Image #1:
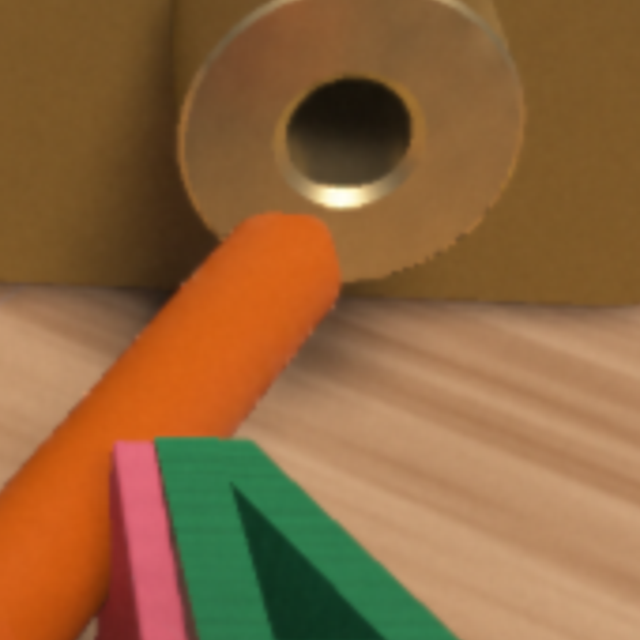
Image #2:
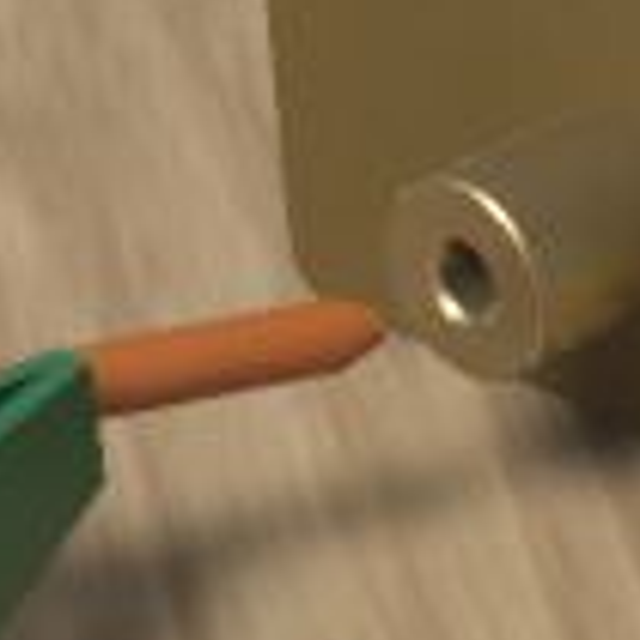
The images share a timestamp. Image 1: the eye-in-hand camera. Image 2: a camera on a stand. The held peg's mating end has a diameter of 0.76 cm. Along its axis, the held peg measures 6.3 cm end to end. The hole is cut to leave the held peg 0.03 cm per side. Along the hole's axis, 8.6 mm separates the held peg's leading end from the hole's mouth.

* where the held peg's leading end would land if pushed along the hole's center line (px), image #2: [441, 296]
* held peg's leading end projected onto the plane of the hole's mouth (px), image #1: [296, 173]
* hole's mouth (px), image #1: [349, 140]
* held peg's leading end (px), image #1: [306, 238]
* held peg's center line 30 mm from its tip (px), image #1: [103, 484]
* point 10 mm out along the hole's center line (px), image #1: [364, 216]
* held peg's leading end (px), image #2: [379, 326]
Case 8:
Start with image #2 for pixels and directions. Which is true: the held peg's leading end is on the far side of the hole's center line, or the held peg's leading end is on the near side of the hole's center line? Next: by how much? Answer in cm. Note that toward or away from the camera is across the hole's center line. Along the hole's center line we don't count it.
far side, 0.40 cm
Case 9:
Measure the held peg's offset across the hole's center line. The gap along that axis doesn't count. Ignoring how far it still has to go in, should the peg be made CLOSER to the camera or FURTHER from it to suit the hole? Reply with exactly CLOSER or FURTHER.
CLOSER
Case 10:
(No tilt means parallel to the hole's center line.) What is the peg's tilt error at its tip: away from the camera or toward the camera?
The tip is off by 20° toward the camera.
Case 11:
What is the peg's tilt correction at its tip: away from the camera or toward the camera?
The tip needs 20° away from the camera.
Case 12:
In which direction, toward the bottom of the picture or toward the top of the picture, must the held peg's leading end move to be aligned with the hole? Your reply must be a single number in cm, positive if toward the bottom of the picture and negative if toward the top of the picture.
-0.04
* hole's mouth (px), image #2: [461, 282]
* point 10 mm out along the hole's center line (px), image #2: [389, 317]
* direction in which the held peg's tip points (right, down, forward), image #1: [0.50, -0.51, 0.70]
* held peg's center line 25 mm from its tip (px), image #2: [135, 374]
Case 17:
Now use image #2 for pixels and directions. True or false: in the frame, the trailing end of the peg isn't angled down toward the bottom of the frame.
True
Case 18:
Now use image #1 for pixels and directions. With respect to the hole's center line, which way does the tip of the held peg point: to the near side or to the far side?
far side
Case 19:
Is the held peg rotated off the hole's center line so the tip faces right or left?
right
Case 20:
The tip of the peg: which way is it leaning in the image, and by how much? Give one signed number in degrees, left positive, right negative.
-23°
